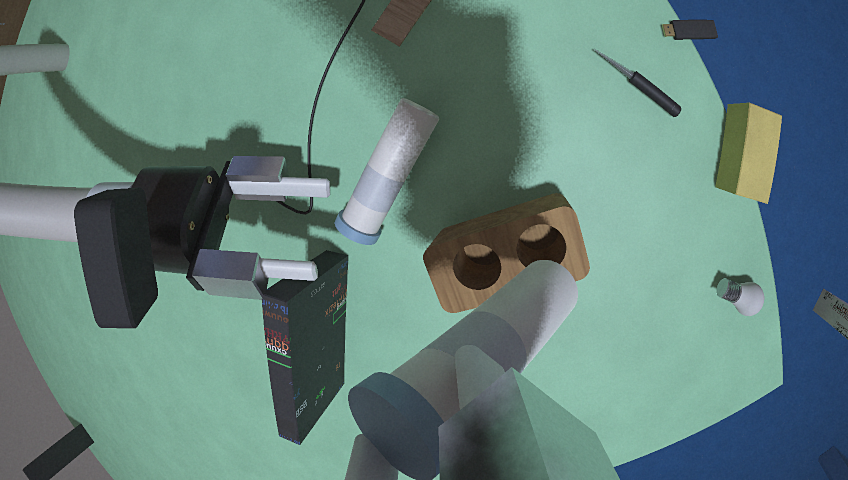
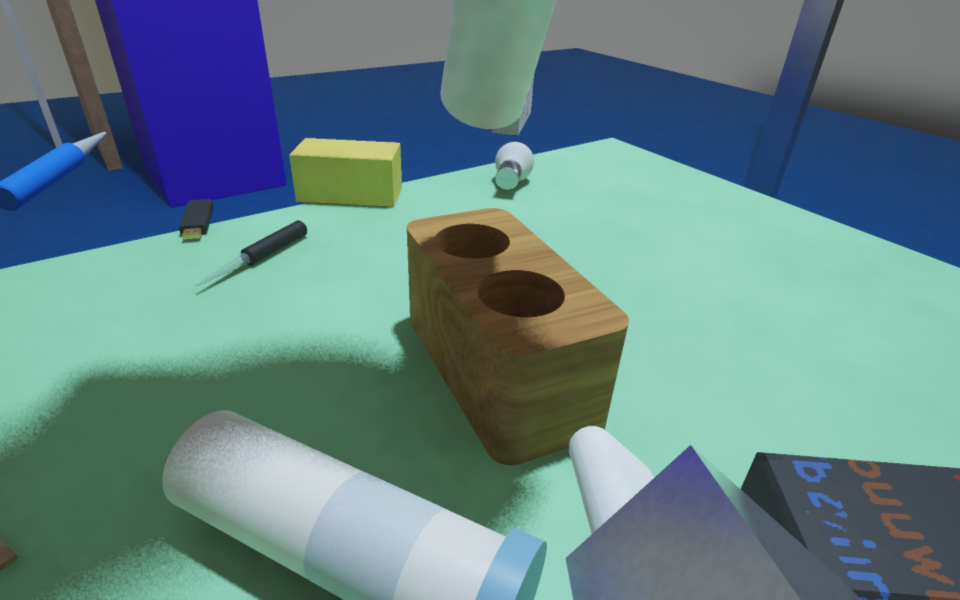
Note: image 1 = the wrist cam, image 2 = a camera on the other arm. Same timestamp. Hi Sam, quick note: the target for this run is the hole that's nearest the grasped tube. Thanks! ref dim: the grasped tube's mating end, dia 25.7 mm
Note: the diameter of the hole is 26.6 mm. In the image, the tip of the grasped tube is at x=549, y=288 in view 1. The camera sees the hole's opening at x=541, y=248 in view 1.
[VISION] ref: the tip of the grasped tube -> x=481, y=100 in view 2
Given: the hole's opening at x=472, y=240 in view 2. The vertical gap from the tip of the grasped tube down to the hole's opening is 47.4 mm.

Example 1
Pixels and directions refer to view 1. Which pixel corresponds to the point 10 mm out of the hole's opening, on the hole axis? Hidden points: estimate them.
x=542, y=255
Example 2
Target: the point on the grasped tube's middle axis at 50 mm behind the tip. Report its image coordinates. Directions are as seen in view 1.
x=481, y=356
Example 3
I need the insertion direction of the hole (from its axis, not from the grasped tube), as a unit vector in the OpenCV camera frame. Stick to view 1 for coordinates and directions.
[0.25, -0.28, 0.93]
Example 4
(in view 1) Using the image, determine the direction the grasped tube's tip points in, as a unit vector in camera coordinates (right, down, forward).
[0.66, -0.32, 0.67]
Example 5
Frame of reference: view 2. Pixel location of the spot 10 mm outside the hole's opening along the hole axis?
x=473, y=214
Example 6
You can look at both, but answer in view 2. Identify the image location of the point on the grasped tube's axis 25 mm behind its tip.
x=498, y=27
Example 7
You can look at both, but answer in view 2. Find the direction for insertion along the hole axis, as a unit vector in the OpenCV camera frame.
[-0.04, 0.83, 0.55]
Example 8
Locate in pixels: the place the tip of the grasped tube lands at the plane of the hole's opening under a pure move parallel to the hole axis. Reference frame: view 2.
x=476, y=238
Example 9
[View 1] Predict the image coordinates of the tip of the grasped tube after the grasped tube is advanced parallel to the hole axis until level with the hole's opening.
x=543, y=251
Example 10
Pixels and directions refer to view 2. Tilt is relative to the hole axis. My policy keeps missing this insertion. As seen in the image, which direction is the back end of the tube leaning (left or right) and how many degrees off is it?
Right, 8 degrees
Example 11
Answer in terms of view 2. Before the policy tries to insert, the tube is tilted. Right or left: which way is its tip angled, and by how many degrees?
Left, 8 degrees
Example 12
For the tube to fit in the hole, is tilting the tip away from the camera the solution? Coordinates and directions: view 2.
No
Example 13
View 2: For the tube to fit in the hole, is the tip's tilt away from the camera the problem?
Yes
